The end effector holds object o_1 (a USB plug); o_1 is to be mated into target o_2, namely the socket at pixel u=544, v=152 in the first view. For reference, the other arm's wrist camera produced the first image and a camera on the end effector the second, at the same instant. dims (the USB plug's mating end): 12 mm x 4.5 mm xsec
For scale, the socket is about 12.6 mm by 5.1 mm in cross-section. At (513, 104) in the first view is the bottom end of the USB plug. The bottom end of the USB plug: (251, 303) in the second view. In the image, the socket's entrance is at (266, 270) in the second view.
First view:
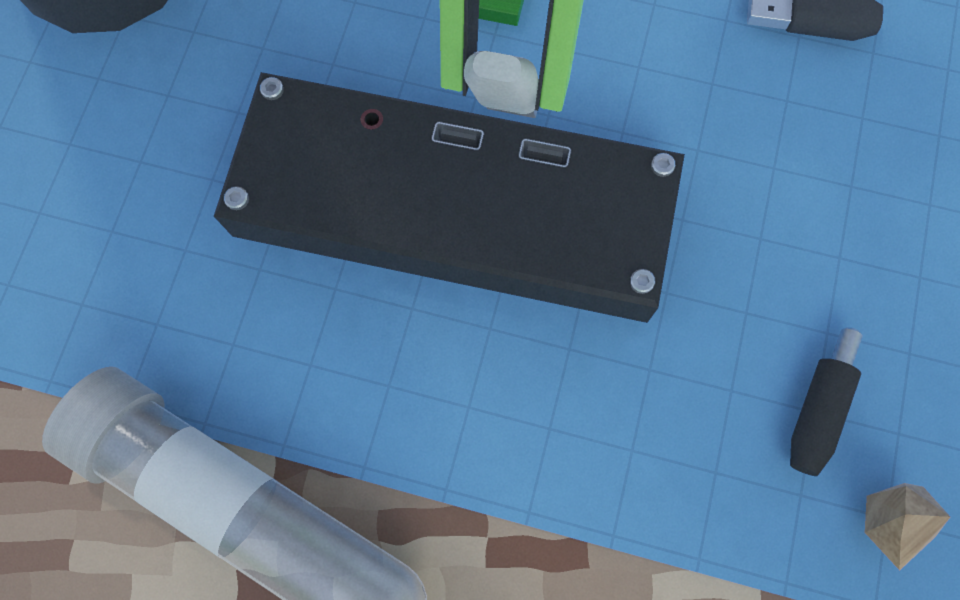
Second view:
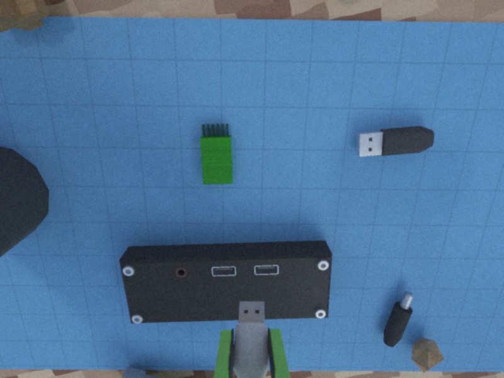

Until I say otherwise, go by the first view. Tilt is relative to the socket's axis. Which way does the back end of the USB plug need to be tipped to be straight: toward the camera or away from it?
The back end needs to be tipped away from the camera.
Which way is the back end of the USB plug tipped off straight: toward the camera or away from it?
The back end is tipped toward the camera.
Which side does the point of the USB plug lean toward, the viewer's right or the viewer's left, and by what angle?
The viewer's right, 5°
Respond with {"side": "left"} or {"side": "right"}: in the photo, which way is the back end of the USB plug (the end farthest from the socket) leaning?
{"side": "left"}
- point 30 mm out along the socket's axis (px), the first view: (551, 95)
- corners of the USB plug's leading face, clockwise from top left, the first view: (490, 90), (539, 99), (535, 118), (486, 109)
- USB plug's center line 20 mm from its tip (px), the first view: (504, 85)
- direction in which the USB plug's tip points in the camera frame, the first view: [0.12, -0.04, 0.99]
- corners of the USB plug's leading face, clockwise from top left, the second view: (239, 300), (264, 301), (264, 306), (239, 306)
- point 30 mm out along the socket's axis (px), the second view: (270, 305)
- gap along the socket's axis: 25.8 mm
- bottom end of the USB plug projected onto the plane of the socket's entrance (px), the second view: (251, 273)
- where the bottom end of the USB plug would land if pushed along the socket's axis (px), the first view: (511, 152)
